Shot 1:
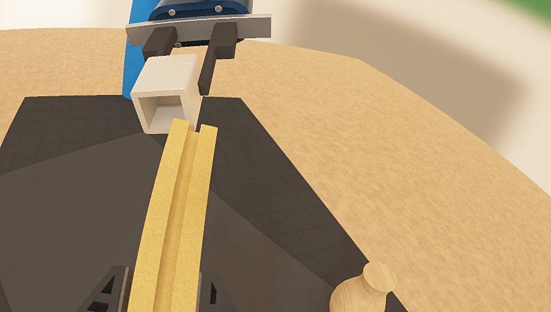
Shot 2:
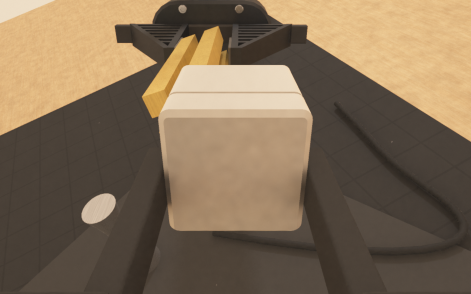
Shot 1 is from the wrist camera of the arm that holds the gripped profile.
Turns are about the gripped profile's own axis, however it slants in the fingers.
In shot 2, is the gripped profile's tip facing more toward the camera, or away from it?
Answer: toward
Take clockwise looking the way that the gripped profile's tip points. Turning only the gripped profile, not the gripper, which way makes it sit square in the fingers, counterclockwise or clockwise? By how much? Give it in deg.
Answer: 19° counterclockwise
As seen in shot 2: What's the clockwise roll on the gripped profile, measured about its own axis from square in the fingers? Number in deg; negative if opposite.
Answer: -19
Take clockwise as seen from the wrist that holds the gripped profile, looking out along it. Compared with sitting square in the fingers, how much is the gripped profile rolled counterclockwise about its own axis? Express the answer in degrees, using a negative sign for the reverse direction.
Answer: -19
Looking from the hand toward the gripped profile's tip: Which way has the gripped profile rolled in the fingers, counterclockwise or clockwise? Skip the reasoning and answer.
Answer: clockwise
